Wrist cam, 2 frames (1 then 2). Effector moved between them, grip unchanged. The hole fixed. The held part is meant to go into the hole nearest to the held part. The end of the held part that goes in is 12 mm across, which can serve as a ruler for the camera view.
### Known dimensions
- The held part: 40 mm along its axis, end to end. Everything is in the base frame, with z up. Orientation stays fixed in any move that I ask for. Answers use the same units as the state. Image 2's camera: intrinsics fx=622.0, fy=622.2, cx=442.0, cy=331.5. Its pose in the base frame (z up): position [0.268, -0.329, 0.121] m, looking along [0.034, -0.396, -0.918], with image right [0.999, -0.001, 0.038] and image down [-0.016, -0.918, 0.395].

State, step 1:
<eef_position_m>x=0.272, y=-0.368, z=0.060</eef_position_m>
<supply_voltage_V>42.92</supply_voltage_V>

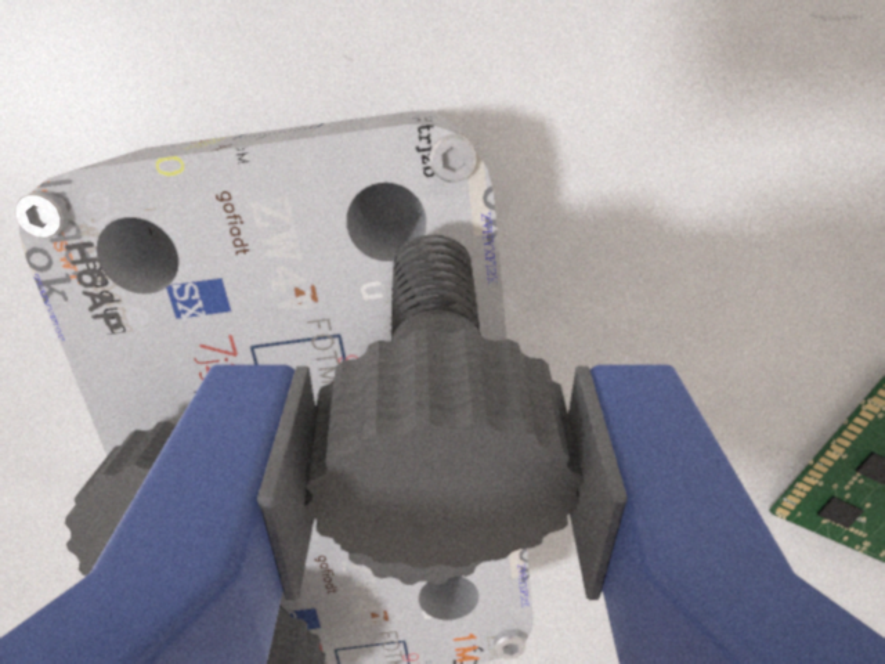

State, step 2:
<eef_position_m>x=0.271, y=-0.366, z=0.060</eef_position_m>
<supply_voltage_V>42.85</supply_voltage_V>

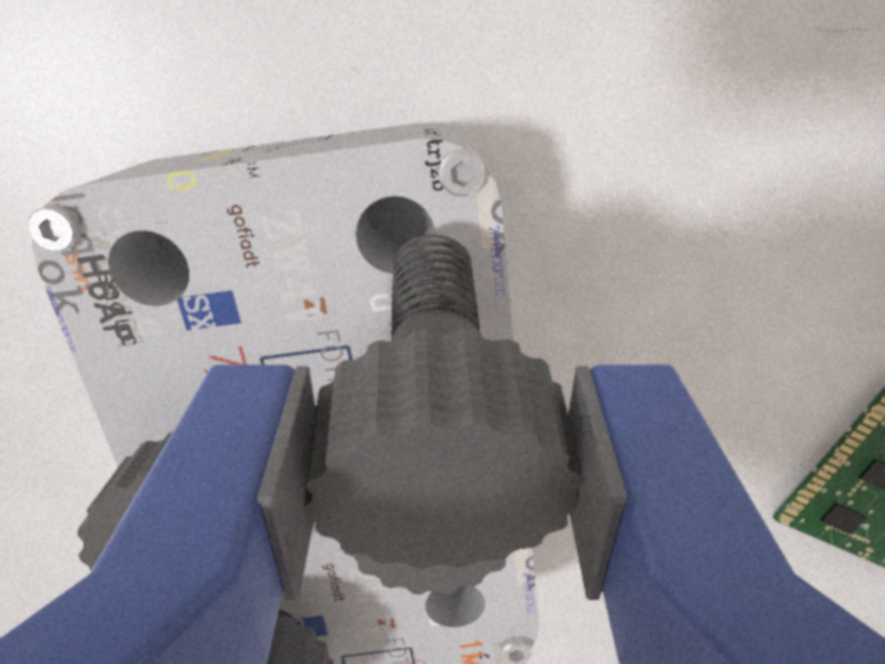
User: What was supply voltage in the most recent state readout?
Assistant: 42.85 V
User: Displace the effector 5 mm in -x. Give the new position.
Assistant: x=0.266, y=-0.366, z=0.060
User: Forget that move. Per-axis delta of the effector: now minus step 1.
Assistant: x=-0.001, y=0.002, z=0.000
